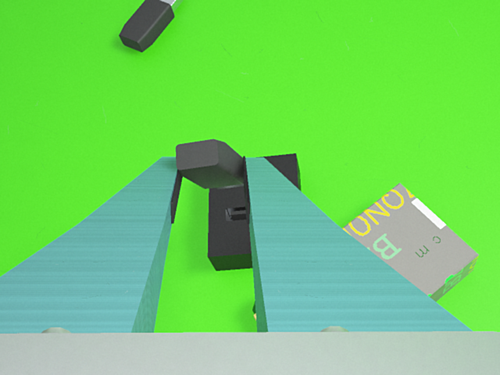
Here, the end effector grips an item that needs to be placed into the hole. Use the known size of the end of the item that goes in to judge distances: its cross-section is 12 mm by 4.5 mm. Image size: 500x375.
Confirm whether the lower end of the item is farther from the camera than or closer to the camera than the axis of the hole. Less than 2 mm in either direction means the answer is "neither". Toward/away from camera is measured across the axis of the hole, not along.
neither
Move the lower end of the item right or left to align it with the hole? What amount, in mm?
1.2 mm left
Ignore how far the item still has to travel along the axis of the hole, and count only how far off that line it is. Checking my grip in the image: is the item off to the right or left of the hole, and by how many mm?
Right, 1.2 mm
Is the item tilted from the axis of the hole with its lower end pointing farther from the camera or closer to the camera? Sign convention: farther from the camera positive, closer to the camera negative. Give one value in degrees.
15.1
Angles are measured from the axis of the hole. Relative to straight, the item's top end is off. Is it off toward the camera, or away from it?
toward
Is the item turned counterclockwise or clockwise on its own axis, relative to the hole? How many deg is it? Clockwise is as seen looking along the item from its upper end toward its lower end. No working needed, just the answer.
0.0°
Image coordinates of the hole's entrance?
[243, 213]
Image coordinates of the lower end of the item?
[234, 180]
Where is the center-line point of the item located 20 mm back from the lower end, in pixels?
[215, 167]
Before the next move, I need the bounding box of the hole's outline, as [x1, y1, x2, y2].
[225, 205, 260, 221]
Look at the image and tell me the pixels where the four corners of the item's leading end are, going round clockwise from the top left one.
[216, 176], [251, 171], [252, 184], [217, 189]
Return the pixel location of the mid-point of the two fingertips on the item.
[213, 164]
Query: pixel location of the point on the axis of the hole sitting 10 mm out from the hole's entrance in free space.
[237, 200]
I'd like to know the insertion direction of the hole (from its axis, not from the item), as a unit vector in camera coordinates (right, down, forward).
[0.17, 0.48, 0.86]
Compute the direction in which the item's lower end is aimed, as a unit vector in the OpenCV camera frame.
[0.25, 0.18, 0.95]
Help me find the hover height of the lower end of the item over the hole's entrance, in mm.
22.6
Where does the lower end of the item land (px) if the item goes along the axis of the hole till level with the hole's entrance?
[246, 211]
